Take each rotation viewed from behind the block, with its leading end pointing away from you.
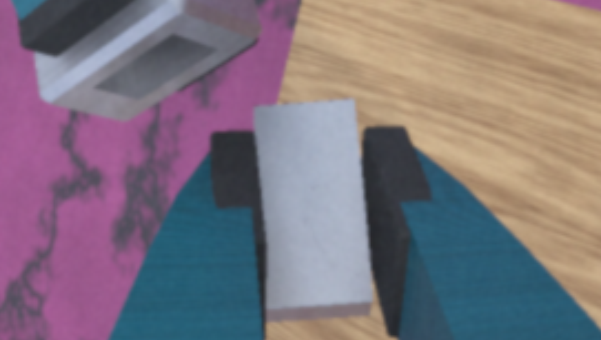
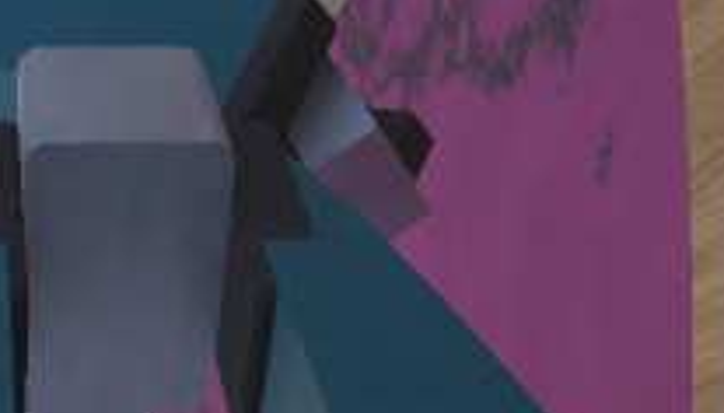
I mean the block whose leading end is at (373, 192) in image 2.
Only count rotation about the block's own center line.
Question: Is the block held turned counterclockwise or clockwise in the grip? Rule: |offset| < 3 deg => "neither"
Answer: counterclockwise
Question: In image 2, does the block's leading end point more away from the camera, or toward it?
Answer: toward
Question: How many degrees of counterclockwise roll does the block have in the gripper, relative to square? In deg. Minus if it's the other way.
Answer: +6
